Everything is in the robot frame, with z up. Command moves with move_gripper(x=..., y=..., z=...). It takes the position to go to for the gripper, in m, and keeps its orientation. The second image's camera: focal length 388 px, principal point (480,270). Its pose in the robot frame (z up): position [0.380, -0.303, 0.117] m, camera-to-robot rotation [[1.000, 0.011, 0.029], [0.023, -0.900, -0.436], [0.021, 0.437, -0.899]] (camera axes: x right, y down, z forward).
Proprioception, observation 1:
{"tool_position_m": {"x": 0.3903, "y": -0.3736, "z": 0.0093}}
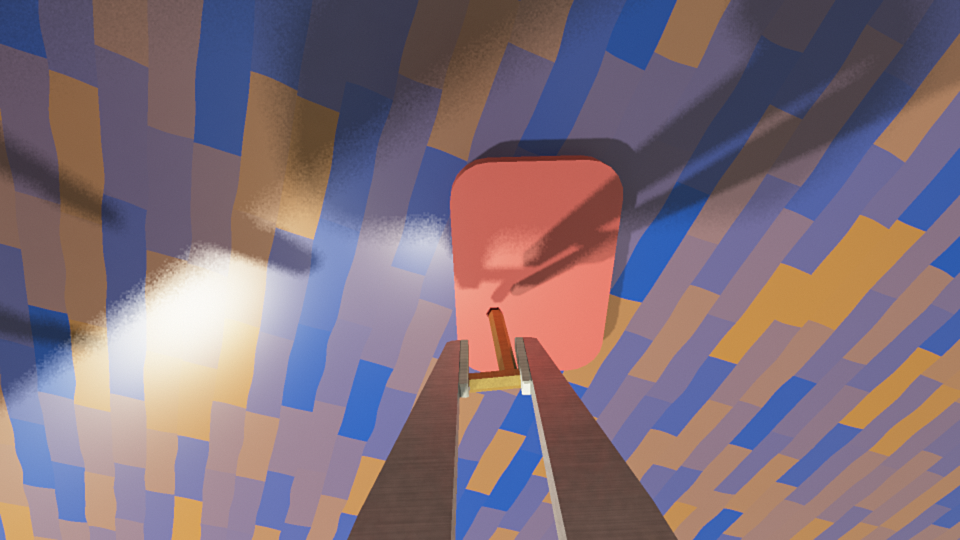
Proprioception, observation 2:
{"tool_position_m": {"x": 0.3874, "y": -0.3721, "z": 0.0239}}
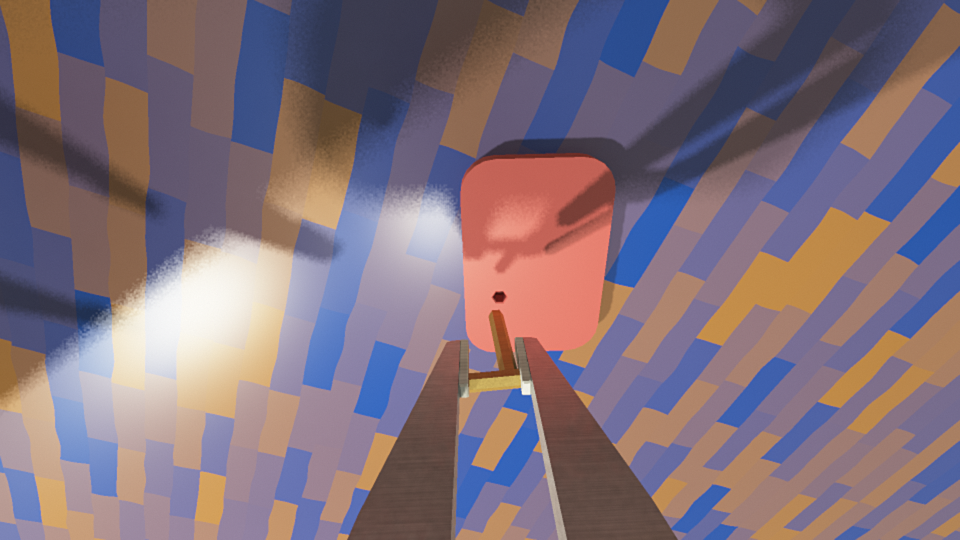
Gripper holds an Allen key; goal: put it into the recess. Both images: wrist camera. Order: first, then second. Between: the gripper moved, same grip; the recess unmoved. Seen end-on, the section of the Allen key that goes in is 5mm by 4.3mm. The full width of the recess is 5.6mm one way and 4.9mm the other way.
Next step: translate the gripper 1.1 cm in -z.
move_gripper(x=0.3874, y=-0.3721, z=0.0129)
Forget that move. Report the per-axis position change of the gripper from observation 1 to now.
{"x": -0.0029, "y": 0.0015, "z": 0.0146}
